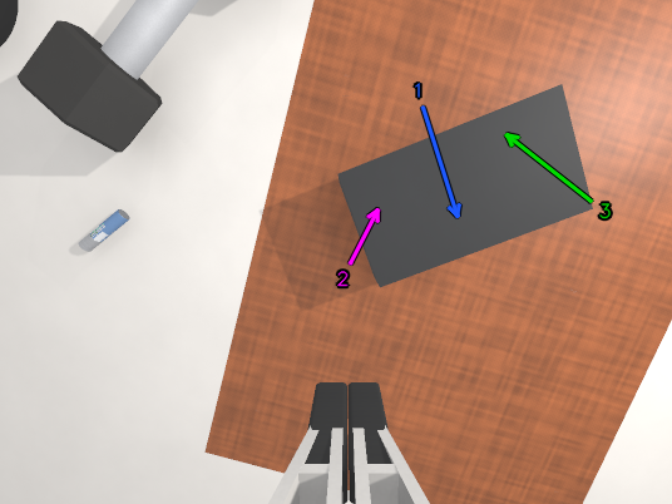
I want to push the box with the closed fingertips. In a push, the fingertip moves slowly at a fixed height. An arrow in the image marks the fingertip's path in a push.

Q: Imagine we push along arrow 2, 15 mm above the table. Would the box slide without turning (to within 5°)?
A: No.
